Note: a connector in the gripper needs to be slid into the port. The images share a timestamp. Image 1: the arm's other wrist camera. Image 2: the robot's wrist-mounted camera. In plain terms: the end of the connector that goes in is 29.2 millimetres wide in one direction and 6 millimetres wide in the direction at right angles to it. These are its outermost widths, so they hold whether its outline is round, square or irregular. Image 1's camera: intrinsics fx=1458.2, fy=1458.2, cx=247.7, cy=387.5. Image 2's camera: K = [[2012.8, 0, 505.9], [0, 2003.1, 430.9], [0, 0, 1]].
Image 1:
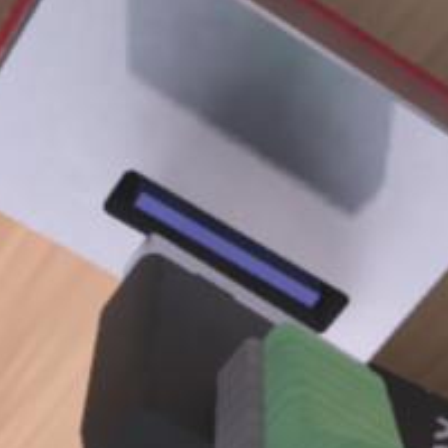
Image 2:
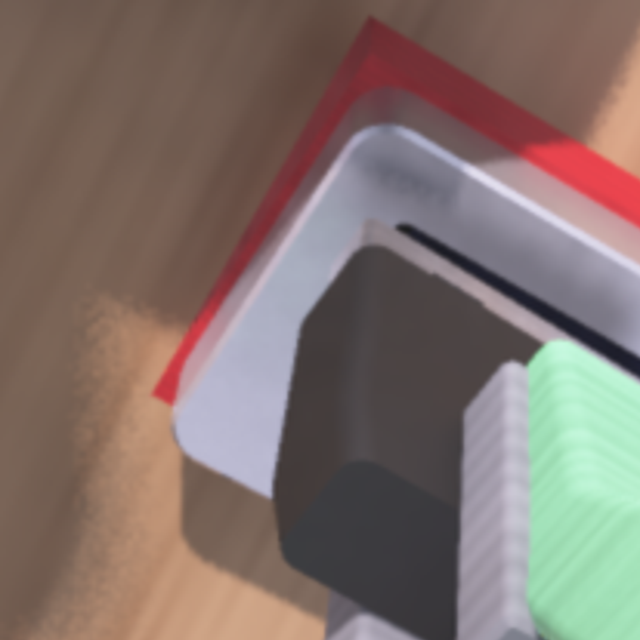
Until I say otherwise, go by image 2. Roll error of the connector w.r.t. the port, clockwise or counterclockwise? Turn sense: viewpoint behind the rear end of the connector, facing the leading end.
clockwise

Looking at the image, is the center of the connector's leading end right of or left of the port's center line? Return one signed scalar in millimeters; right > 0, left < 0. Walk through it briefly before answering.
Leading end at (505, 336), port at (532, 335)
Gap along the axis ≈ 7.5 mm
Pushed straight in, it lands at (502, 295)
Its miss has a component of 26.8 px left
Scale that way ≈ 12.18 px/mm
Offset = 26.8 / 12.18 = 2.2 mm
Final answer: -2.2

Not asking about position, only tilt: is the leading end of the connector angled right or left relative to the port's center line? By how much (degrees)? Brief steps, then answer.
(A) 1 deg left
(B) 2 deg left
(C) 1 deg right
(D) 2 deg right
Leading end at (505, 336)
10 mm back along its center line: (505, 403)
If it were straight, that would be at (509, 397)
The difference has a component of 5.0 px left
At about 13.49 px/mm, that's 5.0 / 13.49 = 0.4 mm
Its rear end leans asin(0.4 / 10) = 2° that way, so its leading end points right
Final answer: D

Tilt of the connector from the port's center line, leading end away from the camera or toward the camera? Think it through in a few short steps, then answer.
Leading end at (505, 336)
10 mm back along its center line: (505, 403)
If it were straight, that would be at (509, 397)
The difference has a component of 6.0 px away from the camera
At about 11.79 px/mm, that's 6.0 / 11.79 = 0.5 mm
Its rear end leans asin(0.5 / 10) = 3° that way, so its leading end points toward the camera
Final answer: toward

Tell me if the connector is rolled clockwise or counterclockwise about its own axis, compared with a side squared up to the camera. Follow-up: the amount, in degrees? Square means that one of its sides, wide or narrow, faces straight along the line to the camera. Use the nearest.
clockwise, 35 deg

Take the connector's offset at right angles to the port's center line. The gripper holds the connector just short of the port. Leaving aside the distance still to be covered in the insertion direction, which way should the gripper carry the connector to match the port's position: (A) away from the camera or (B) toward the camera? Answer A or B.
A

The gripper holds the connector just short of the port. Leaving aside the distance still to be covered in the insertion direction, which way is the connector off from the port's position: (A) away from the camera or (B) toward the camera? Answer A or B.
B
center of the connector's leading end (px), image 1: (248, 320)
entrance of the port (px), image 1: (228, 254)
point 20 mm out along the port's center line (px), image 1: (219, 356)
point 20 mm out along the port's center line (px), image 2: (544, 457)
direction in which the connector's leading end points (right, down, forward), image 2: [0.00, -0.54, 0.84]
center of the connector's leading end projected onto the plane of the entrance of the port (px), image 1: (251, 283)

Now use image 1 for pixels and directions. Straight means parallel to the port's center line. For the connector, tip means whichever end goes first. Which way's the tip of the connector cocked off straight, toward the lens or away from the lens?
Away
